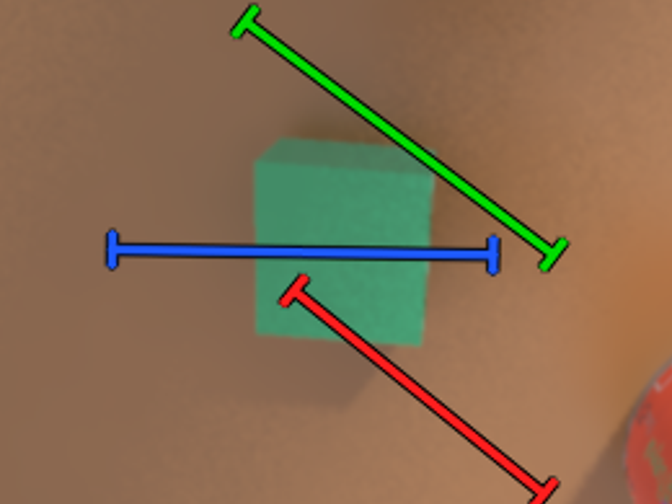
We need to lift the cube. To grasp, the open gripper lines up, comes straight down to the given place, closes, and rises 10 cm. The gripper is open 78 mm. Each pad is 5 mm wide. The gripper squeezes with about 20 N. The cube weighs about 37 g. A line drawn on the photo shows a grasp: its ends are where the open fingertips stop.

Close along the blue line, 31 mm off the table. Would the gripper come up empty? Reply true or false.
false
